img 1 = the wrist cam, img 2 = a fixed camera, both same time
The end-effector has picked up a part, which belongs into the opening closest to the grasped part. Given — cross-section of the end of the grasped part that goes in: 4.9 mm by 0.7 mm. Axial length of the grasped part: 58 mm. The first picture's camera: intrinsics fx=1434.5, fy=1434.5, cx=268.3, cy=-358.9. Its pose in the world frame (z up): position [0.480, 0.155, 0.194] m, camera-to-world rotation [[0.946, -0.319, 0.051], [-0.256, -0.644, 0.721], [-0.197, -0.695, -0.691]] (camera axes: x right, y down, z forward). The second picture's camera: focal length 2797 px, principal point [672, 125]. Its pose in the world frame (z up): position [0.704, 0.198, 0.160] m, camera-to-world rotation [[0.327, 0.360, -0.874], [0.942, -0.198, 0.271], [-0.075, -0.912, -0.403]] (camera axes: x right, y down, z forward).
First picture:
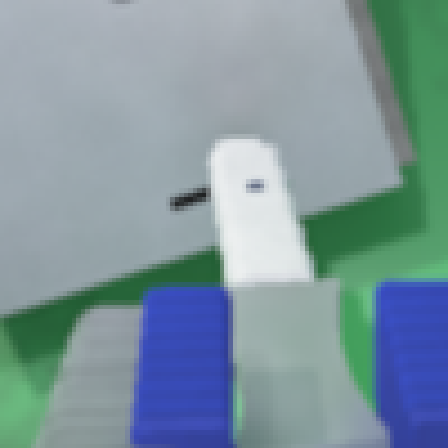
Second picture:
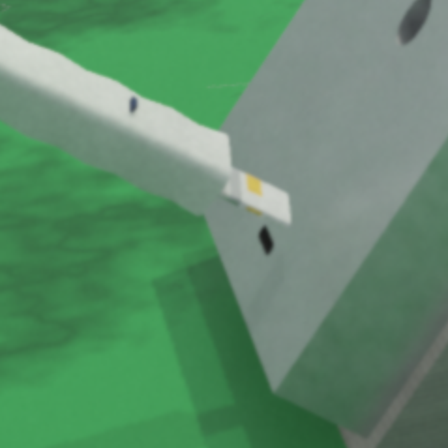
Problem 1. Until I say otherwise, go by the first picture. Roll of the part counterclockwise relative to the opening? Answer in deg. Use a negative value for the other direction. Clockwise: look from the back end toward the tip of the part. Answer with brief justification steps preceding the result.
Across its tip, its midline runs from [216, 143] to [259, 141]
Matched to the opening, that would run from [217, 149] to [258, 135]
So it's rolled about 17° clockwise
=> -17
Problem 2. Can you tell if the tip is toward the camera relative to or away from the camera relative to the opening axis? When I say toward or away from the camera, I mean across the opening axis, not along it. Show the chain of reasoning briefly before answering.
The first picture: tip at [238, 142], opening at [194, 197]
The second picture: tip at [287, 211], opening at [266, 240]
Let g be the gap along the axis, d the offset away from the first picture's camera, and s the offset to the right in the first picture
s ≈ 4.9 mm
In the first picture it looks -5.6 mm out along the axis: 0.4 g + 0.92 d - 0.03 s = -5.6
In the second picture it looks -0.5 mm out along the axis: 0.94 g + 0.19 d - 0.3 s = -0.5
Solving: g = 2.4 mm, d = -7.0 mm
=> toward
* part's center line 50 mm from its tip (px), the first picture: [299, 406]
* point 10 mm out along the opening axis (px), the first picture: [193, 239]
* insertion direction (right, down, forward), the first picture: [-0.04, -0.04, 1.00]
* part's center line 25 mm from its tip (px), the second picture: [53, 100]
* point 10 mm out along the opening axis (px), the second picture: [177, 194]
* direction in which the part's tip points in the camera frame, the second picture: [0.76, 0.41, 0.50]
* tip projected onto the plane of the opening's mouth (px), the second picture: [309, 222]
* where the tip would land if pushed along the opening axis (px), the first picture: [237, 133]
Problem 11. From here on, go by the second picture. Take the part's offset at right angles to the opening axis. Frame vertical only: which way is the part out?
Toward the top
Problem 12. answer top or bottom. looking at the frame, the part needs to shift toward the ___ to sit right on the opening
bottom
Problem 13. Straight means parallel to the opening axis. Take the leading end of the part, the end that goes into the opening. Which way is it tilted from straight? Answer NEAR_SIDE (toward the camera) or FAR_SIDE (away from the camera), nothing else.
FAR_SIDE
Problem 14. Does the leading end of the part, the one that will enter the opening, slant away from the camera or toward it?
away
